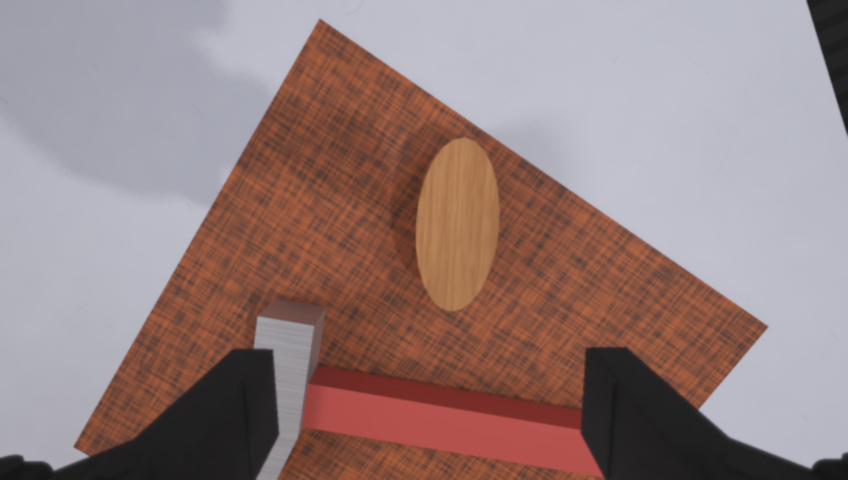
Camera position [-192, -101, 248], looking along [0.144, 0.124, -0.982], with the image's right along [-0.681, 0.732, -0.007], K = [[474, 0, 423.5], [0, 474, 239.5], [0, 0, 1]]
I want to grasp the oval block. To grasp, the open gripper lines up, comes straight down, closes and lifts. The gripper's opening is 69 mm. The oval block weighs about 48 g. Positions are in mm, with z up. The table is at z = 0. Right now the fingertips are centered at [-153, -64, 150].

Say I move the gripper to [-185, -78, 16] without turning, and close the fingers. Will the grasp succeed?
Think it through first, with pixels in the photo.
Open fingertips: [382, 191] and [523, 190]
Their height above the table: 16 mm
Way in: clear.
The fingers overlap it by 17 mm from their tips.
Width at the pads: 37 mm
Once gripped, the pads press on it head-on.
Weight: about 48 g
Center of mass: [455, 221], 15 mm horizontally from the middle of where it's gripped
The pads can hold that.
Answer: Yes

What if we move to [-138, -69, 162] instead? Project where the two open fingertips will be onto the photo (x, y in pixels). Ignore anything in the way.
[191, 454] and [530, 452]

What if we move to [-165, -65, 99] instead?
[346, 287] and [558, 286]

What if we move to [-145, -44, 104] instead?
[353, 376] and [563, 375]

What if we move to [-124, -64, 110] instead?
[258, 389] and [476, 388]
